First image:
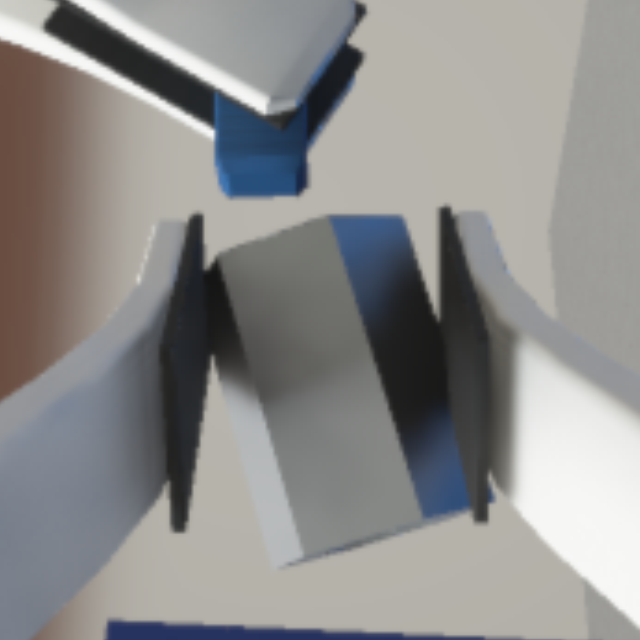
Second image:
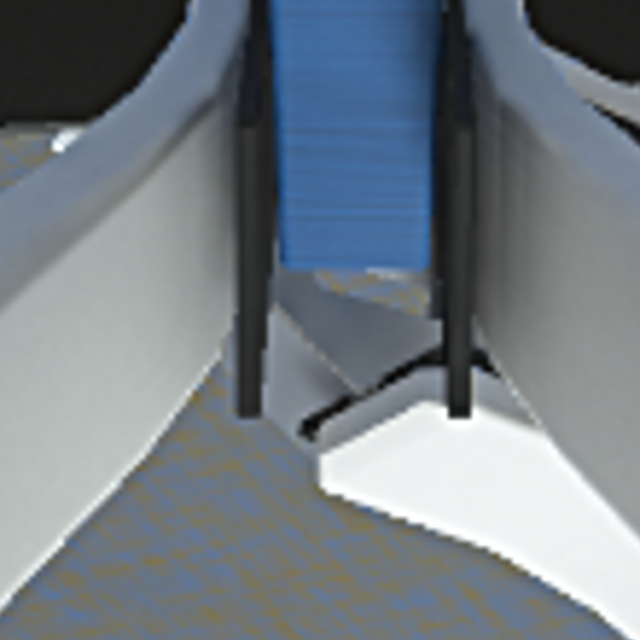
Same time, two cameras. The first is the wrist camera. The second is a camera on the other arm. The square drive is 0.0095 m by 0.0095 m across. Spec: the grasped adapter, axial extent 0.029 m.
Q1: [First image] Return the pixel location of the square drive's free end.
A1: (262, 185)
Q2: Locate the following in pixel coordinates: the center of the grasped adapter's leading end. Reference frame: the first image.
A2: (296, 250)
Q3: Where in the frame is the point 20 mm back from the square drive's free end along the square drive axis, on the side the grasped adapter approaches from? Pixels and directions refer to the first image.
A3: (265, 371)
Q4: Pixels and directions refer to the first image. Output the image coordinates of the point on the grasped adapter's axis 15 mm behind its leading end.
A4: (339, 393)
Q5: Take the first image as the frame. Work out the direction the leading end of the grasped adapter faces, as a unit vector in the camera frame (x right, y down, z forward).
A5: [-0.28, -0.92, 0.26]
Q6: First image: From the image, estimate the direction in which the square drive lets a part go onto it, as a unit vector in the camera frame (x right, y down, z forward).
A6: [-0.02, -0.93, 0.36]
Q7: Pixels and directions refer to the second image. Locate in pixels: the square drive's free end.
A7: (355, 215)
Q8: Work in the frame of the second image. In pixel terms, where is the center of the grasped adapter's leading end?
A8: (399, 236)
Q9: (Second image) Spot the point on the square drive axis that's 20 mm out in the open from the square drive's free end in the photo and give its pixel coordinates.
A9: (354, 359)
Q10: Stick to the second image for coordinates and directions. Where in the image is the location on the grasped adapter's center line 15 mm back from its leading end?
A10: (376, 289)
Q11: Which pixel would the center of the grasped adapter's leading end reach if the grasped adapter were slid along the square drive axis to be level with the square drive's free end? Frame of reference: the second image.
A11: (401, 171)
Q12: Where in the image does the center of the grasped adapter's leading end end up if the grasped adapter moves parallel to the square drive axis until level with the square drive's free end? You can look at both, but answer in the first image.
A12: (294, 172)
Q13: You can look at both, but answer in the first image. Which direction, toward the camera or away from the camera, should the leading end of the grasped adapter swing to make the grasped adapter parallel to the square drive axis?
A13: away
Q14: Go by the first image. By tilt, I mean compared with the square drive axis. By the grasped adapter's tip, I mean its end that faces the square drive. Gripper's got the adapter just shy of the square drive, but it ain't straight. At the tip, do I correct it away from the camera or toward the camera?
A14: Away
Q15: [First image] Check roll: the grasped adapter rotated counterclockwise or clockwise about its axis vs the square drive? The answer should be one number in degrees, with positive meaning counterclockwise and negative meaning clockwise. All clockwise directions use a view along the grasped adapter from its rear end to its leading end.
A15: 13
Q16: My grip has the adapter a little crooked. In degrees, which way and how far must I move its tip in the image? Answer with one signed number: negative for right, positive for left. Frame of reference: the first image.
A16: -15°
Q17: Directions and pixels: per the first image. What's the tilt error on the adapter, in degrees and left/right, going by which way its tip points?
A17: 15° left
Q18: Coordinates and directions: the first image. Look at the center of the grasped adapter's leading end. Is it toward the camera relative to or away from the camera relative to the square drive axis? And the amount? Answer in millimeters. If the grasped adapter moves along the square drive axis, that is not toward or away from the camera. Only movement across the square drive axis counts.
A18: toward, 3 mm
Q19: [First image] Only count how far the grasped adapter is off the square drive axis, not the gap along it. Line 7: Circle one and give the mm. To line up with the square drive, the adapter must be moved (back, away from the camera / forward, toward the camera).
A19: Back, away from the camera, 3 mm
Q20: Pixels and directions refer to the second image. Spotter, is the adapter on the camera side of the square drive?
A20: No
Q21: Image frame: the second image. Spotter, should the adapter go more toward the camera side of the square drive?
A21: Yes
